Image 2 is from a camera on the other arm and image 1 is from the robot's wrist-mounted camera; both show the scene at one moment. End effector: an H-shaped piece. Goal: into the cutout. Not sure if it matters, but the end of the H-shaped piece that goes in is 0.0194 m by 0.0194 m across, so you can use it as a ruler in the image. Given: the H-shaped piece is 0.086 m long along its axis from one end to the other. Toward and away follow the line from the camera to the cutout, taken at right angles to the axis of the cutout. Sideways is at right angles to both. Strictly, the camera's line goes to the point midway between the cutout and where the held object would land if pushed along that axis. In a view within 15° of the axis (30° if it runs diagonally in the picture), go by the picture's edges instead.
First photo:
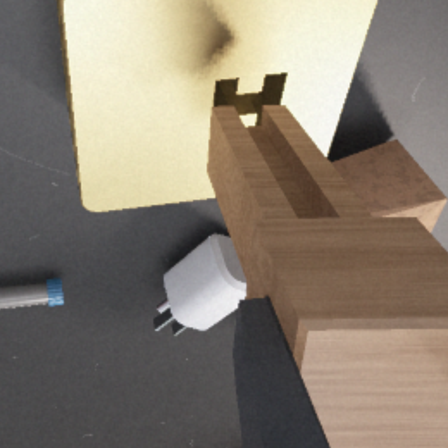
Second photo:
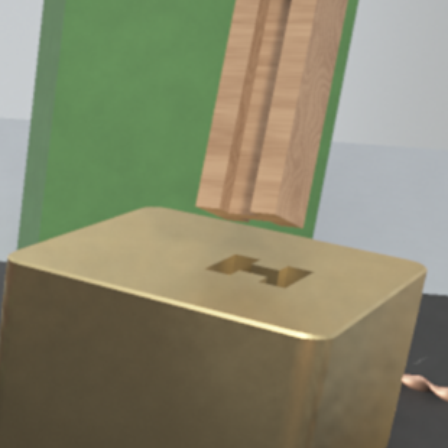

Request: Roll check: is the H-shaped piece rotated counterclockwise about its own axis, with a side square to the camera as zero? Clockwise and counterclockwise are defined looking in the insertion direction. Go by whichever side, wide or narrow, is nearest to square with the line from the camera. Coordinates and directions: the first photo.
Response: no
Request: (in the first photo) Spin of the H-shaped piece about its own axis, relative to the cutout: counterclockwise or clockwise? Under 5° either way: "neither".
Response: neither
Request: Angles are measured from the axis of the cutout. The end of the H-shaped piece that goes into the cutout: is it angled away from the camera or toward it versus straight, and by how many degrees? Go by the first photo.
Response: Away from the camera, 19°
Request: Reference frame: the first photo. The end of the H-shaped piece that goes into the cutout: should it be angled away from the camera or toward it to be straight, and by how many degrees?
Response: Toward the camera, 19°
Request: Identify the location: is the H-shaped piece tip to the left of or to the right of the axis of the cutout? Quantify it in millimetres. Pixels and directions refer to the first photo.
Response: left, 4.3 mm
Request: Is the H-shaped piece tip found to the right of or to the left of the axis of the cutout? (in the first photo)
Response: left
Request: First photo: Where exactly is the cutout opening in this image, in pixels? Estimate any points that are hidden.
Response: x=247, y=104
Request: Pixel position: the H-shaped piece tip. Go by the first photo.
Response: x=244, y=139
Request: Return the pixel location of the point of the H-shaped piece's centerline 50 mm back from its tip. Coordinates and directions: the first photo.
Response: x=304, y=248
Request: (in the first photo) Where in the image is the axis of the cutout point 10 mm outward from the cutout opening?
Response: x=258, y=127
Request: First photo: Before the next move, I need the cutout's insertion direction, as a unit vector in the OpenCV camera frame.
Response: [-0.11, -0.70, 0.70]
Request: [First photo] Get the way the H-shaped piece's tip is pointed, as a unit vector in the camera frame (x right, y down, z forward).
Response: [0.01, -0.45, 0.89]
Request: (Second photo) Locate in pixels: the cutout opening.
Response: x=259, y=270
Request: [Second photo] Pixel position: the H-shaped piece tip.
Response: x=249, y=217
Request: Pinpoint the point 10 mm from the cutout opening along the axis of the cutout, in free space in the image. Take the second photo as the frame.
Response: x=266, y=230
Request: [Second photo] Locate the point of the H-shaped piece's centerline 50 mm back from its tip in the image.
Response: x=289, y=12
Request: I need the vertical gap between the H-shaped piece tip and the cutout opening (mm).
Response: 12.6 mm
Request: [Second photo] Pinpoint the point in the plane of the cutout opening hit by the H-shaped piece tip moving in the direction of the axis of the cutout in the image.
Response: x=240, y=267
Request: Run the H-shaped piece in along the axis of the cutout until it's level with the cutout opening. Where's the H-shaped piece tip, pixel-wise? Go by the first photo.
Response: x=231, y=108
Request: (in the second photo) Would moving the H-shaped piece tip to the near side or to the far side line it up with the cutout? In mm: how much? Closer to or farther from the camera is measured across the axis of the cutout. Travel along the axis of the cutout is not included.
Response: near side, 0.4 mm
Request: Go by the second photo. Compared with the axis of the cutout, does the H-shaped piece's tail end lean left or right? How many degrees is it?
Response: right, 1°
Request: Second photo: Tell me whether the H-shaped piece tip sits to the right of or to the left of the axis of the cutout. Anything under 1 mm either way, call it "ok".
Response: left
